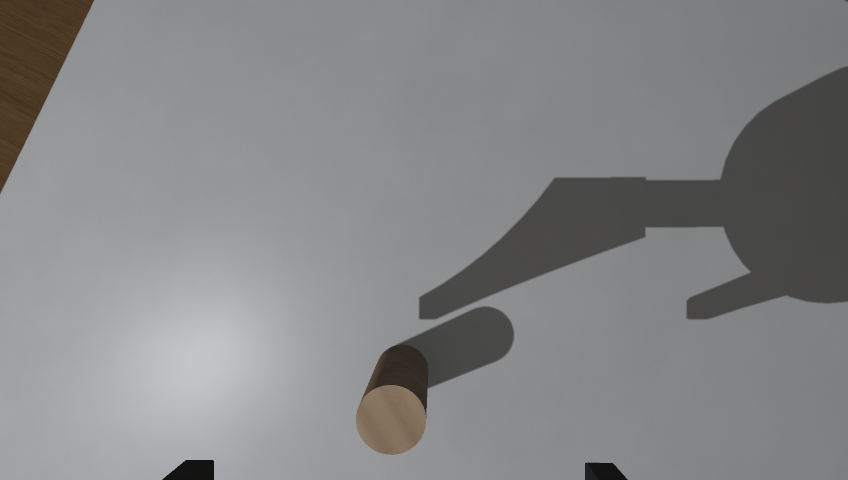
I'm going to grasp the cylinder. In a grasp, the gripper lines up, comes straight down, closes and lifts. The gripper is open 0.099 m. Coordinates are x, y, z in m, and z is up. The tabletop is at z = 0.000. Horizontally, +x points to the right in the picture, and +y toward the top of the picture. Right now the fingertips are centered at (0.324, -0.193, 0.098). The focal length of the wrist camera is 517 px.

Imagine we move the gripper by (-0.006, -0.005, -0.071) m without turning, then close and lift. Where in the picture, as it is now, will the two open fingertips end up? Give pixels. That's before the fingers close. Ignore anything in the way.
(273, 402) and (517, 403)

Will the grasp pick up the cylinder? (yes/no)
yes

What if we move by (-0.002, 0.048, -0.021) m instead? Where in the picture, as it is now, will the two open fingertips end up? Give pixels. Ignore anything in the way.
(234, 285) and (558, 285)

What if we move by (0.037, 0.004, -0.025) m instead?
(365, 424) and (681, 425)

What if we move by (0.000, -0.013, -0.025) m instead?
(247, 475) and (560, 477)

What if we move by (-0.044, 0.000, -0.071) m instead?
(181, 389) and (424, 390)

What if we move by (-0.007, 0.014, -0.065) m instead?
(265, 359) and (518, 360)

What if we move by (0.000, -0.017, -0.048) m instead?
(270, 457) and (546, 459)

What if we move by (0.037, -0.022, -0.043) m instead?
(372, 477) and (656, 479)
